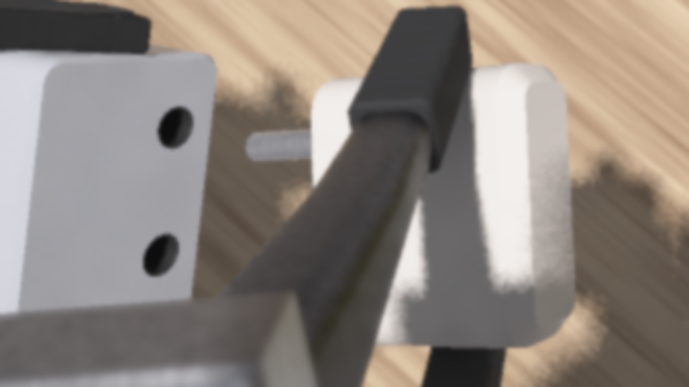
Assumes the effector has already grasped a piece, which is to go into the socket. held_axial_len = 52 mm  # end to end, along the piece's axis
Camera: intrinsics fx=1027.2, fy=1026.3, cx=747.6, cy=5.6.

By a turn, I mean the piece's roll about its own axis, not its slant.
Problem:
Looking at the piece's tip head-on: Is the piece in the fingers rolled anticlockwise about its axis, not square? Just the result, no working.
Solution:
Yes
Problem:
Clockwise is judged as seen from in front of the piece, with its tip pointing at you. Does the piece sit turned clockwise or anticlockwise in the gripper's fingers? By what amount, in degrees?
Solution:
26.6° anticlockwise
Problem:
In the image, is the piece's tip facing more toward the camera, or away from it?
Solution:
Away
